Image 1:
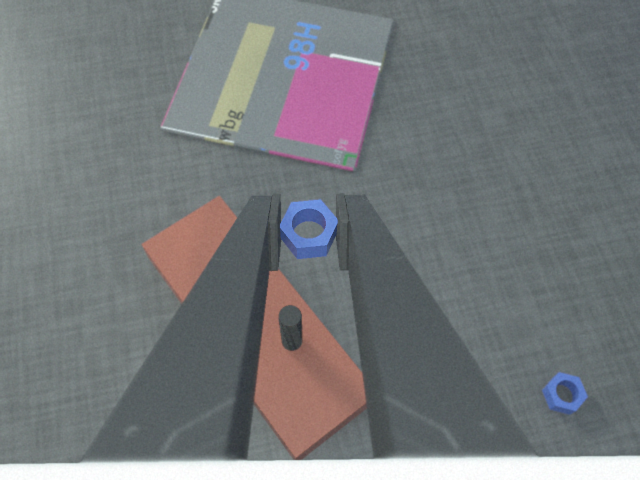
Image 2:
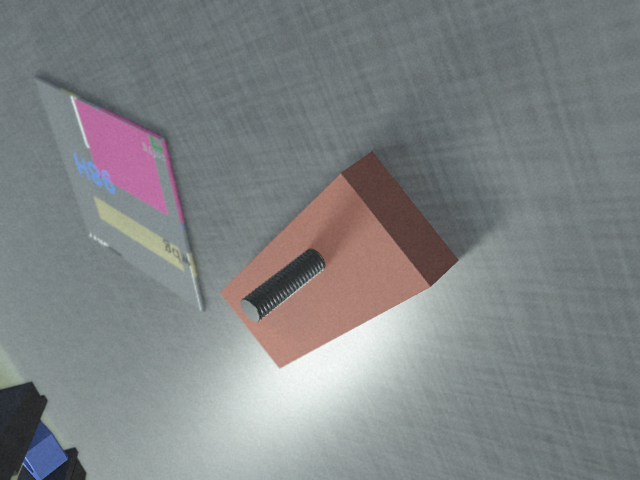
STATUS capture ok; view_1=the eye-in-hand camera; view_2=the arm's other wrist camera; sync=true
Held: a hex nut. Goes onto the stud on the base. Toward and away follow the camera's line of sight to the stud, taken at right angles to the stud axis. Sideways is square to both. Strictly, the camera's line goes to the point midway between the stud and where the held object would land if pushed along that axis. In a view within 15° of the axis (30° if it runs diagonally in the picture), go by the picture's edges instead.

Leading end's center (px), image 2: (49, 436)
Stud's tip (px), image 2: (249, 310)

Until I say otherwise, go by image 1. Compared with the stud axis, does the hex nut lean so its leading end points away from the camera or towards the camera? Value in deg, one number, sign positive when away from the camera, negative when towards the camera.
0

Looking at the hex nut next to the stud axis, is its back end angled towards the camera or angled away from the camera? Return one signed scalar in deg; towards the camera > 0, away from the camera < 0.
0

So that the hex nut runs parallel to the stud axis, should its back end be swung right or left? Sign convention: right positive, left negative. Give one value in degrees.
0
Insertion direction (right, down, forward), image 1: [-0.01, 0.45, 0.90]
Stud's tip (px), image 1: (290, 315)
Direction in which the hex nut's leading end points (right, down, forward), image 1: [-0.01, 0.45, 0.90]
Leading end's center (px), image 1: (308, 235)
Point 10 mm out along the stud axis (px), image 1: (288, 300)
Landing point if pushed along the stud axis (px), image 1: (309, 315)
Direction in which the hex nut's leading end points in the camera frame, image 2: [0.66, -0.50, 0.56]
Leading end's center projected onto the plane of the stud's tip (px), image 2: (242, 291)
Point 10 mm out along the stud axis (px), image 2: (213, 339)
